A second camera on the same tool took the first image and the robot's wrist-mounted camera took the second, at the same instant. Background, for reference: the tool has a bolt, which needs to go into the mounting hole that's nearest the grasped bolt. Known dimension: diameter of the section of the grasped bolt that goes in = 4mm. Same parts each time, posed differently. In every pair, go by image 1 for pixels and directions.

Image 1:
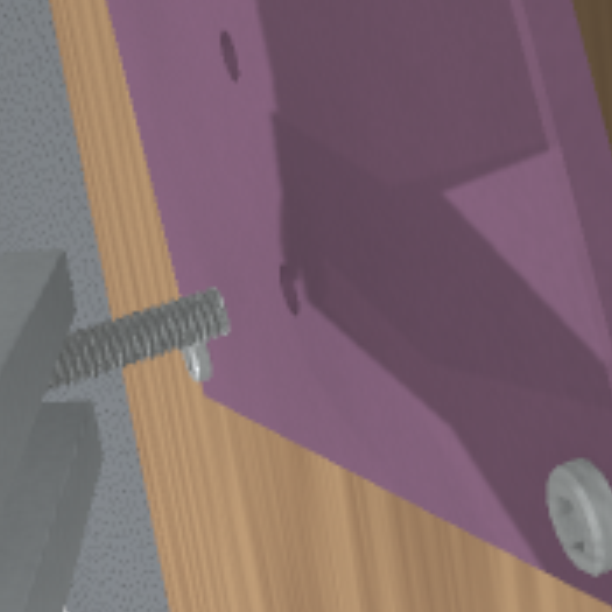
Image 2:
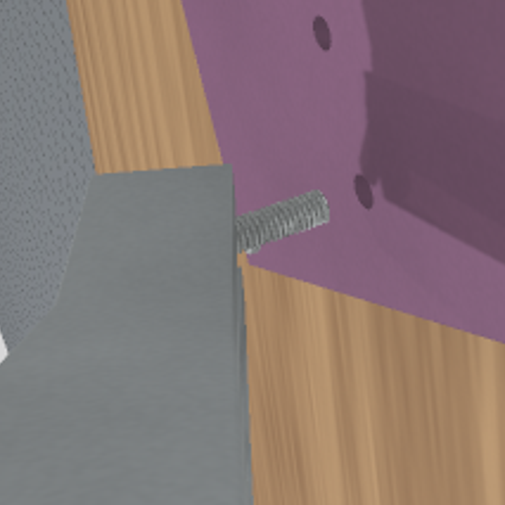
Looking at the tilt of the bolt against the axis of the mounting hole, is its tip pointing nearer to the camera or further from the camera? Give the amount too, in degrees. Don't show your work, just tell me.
0 degrees

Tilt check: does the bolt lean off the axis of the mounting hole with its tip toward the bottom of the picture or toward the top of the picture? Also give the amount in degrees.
0 degrees
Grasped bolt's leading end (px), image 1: [221, 310]
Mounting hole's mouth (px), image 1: [288, 289]
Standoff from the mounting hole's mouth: 6 mm

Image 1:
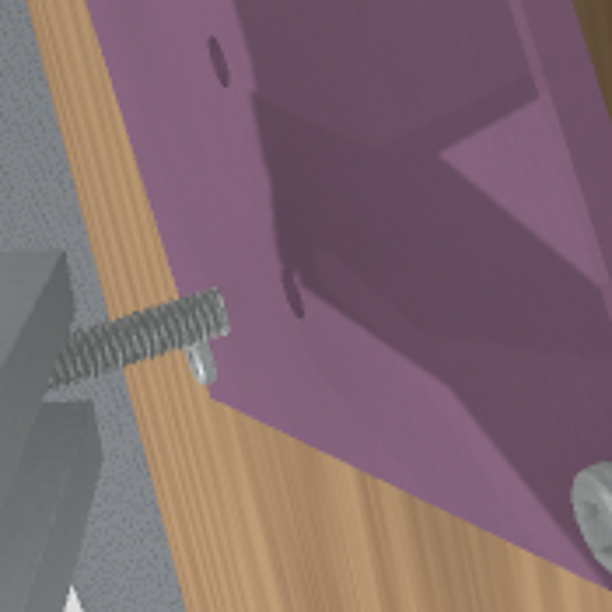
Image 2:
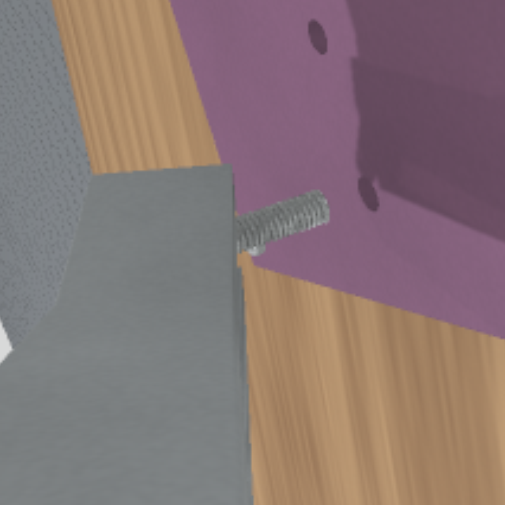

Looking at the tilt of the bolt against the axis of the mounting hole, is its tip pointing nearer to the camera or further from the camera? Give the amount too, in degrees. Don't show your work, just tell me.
0 degrees

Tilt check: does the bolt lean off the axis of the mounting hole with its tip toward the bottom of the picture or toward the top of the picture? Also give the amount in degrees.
Down, 4 degrees
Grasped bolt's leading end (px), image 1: [221, 310]
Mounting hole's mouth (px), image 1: [292, 293]
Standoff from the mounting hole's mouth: 5 mm

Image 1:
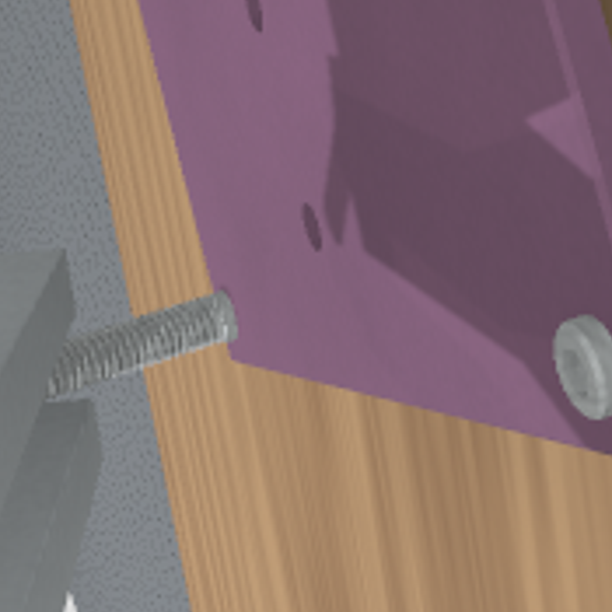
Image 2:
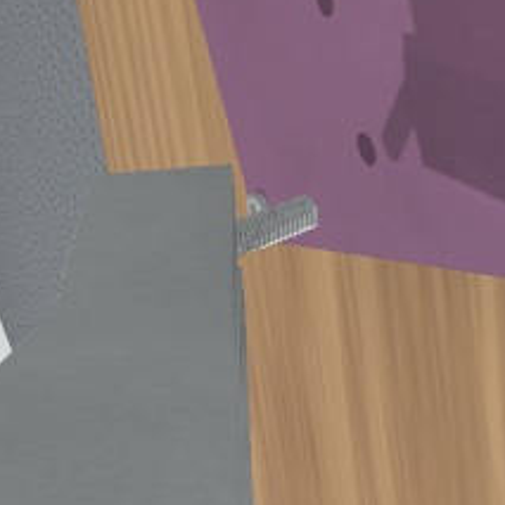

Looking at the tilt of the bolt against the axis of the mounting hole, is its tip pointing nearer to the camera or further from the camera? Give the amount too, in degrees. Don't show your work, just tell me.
Further, 13 degrees
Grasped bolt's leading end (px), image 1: [212, 318]
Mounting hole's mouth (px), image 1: [311, 226]
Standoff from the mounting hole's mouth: 10 mm

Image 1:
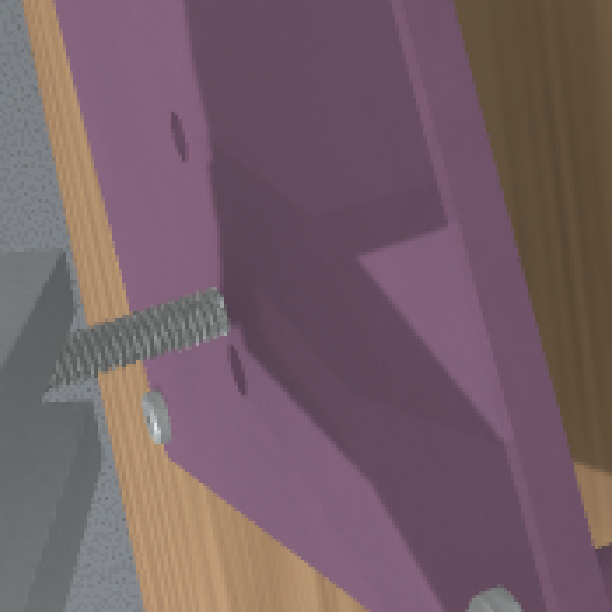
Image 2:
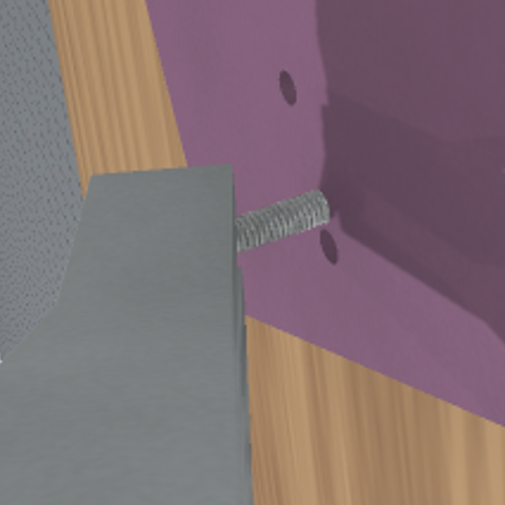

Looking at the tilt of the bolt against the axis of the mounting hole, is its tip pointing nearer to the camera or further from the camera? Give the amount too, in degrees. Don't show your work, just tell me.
0 degrees

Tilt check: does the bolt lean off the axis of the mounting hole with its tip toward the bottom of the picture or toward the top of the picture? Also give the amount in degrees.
0 degrees
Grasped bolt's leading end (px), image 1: [221, 310]
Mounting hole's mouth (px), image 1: [237, 370]
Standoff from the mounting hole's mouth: 1 mm

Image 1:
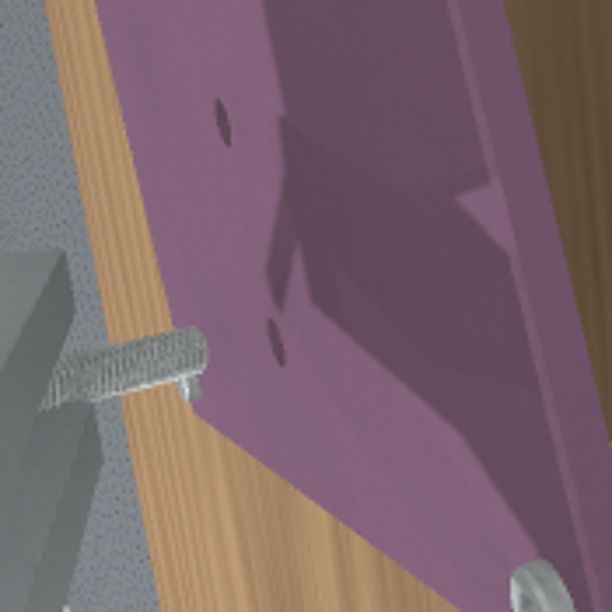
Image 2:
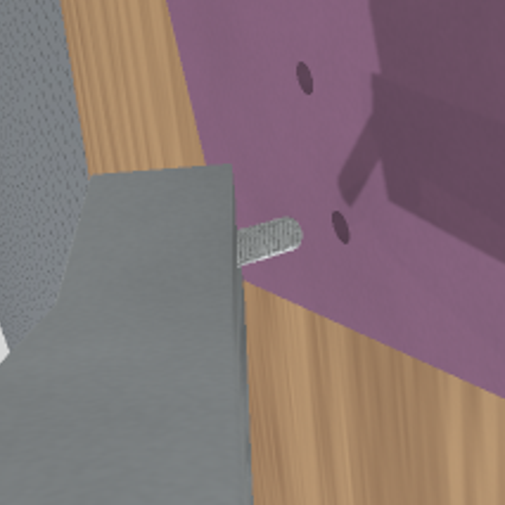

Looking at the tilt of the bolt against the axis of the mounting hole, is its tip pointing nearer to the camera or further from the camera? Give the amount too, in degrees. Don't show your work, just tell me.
Further, 28 degrees

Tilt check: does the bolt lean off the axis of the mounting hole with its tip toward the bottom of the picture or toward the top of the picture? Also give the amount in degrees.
Down, 3 degrees
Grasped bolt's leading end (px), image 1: [194, 350]
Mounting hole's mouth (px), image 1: [276, 342]
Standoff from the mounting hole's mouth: 7 mm
